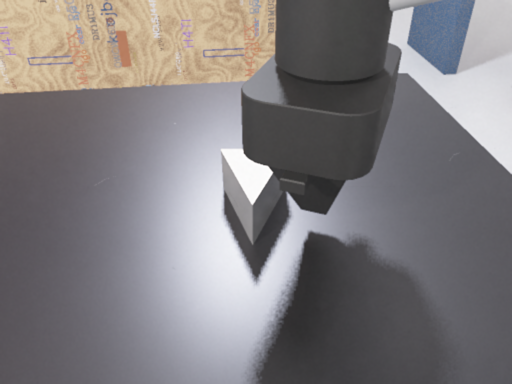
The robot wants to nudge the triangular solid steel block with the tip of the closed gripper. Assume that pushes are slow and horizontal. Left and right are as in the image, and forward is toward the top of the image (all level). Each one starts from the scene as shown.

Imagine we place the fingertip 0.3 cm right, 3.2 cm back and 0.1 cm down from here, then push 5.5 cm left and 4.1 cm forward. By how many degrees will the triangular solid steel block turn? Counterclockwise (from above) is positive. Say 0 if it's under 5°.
-69

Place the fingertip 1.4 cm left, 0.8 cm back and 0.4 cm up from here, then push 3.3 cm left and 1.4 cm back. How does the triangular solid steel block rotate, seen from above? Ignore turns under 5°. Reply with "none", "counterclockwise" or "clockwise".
clockwise

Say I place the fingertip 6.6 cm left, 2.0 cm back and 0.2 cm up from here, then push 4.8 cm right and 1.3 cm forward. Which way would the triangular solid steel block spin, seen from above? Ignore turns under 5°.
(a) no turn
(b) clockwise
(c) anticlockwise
c

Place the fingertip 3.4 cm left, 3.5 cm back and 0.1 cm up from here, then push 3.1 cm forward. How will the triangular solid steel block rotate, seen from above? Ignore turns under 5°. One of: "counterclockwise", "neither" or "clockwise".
neither

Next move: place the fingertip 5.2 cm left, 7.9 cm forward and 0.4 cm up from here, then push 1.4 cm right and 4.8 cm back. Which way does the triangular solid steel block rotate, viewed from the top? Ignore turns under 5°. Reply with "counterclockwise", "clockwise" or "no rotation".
no rotation

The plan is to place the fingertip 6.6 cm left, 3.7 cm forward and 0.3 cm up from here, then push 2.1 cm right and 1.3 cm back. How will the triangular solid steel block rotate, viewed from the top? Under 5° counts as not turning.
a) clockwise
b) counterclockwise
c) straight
a

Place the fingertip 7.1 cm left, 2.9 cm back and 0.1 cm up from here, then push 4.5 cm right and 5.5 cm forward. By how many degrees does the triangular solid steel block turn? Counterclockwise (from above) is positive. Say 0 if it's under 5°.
50
